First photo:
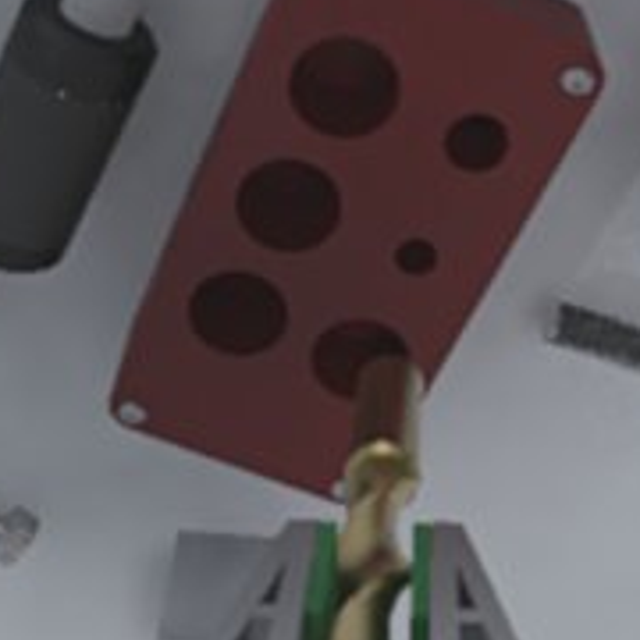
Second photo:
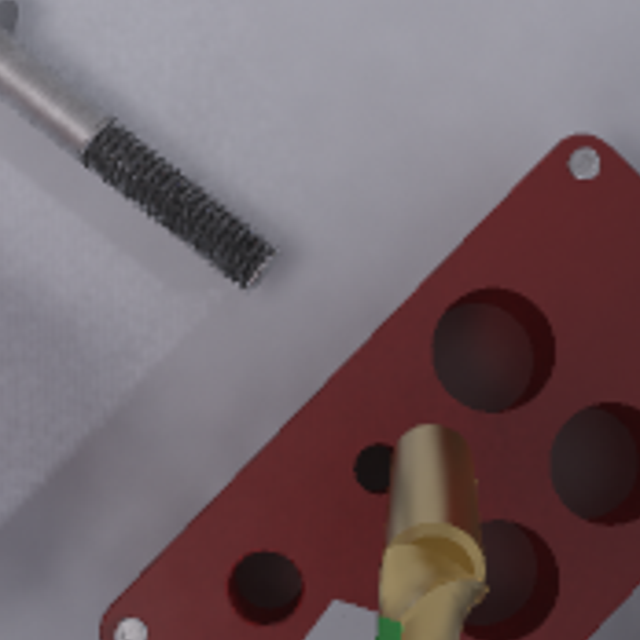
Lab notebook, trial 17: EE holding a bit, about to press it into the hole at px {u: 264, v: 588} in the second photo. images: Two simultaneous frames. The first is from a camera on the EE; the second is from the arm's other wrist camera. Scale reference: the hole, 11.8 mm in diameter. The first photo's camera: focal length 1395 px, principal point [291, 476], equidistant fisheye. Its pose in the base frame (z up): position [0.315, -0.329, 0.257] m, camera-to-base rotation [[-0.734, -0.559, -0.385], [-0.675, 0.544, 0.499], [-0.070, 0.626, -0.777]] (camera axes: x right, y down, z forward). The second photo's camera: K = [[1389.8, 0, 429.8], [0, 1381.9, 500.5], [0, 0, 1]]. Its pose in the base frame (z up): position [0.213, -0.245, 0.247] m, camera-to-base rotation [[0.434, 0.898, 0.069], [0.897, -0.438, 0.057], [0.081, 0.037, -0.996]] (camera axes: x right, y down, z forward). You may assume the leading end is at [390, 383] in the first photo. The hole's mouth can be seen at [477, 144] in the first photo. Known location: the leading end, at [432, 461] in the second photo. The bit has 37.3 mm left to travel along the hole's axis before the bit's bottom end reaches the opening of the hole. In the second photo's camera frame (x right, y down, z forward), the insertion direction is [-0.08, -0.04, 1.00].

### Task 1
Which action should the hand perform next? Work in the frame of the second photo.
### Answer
Tilt the bit's tail end 4° right and 15° toward the top of the picture, pivoting on its leading end. Move the bit 23 mm left and 20 mm toward the bottom of the picture. Then guide it straight in.
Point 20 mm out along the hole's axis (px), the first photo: [482, 194]
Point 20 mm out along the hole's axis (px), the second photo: [259, 602]
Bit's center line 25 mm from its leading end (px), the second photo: [432, 521]
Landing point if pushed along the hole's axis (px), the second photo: [412, 459]
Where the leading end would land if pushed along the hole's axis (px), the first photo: [392, 271]
